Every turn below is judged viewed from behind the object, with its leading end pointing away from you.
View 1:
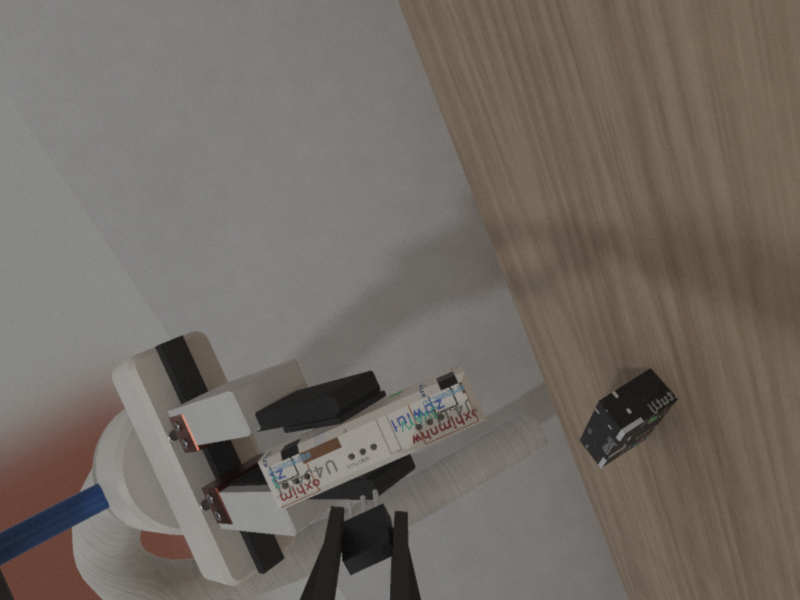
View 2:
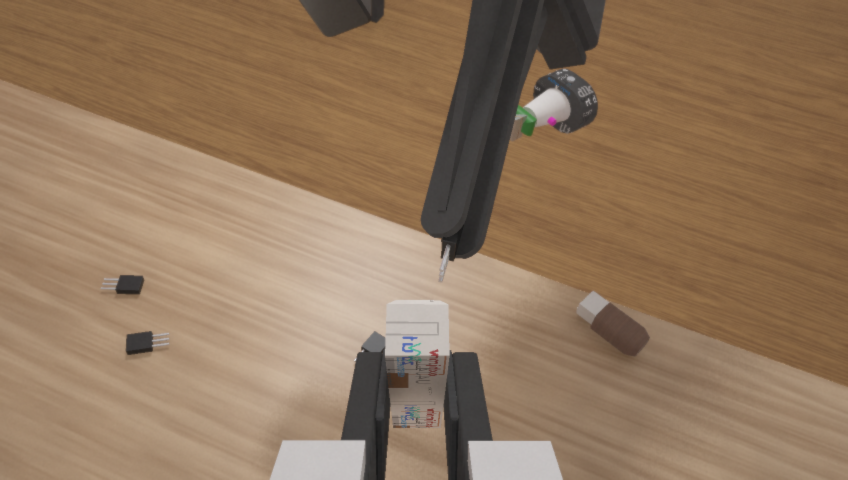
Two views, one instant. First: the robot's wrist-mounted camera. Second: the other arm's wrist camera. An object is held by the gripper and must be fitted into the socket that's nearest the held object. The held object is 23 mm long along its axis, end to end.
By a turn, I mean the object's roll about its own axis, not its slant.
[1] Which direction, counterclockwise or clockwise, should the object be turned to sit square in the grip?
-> Clockwise
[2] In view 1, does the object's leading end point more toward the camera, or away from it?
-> Away
